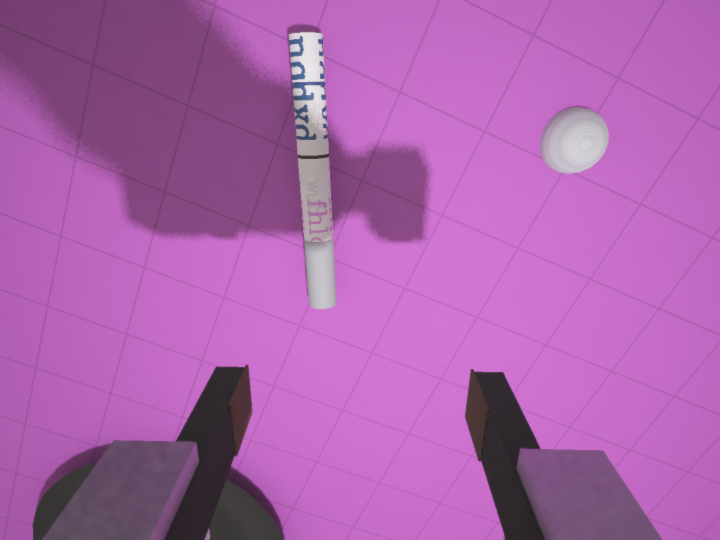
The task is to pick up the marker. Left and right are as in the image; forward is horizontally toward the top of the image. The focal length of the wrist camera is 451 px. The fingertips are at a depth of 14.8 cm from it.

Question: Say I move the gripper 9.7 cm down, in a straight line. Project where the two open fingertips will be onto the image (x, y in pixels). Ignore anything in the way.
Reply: [294, 275] and [428, 278]

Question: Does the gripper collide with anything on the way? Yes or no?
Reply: No

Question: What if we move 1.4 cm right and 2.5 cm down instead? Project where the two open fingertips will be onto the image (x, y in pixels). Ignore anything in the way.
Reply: [303, 349] and [491, 353]

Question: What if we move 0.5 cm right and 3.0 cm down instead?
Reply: [281, 341] and [463, 345]

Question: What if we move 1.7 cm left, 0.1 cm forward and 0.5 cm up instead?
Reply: [191, 396] and [416, 400]

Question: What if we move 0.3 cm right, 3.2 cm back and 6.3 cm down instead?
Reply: [292, 365] and [439, 368]

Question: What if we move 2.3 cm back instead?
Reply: [256, 443] and [461, 448]

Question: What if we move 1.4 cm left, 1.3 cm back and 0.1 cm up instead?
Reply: [213, 422] and [424, 427]
